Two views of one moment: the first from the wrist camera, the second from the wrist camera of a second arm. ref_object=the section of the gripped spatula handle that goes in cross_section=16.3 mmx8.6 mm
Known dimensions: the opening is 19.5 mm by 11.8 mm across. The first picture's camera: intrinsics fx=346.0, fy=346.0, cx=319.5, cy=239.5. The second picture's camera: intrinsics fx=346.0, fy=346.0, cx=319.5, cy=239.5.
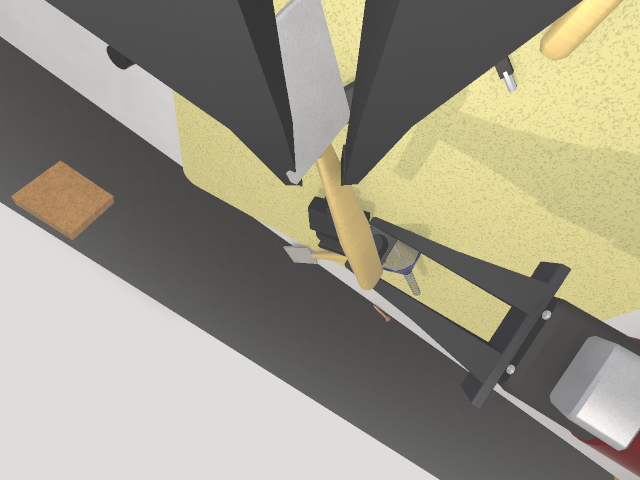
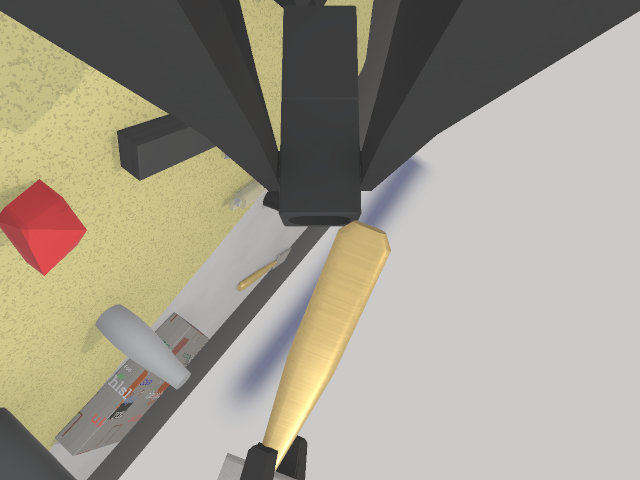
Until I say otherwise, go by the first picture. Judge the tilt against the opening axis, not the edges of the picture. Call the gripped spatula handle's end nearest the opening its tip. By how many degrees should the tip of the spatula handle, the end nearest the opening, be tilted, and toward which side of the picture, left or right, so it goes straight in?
11.9° to the left
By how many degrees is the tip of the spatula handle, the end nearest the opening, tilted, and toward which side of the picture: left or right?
11.9° to the right
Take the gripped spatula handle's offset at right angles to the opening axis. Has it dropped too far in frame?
Yes
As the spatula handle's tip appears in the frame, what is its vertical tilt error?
Tip tilted down
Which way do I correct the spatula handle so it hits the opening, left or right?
right
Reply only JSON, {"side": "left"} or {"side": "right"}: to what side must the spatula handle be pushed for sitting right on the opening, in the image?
{"side": "right"}
